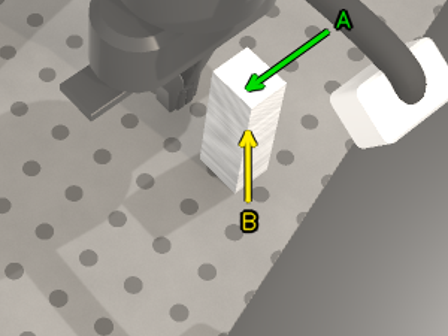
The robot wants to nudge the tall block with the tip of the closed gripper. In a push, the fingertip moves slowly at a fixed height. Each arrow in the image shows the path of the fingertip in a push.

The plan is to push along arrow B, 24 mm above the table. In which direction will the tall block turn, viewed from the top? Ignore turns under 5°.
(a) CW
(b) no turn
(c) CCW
c
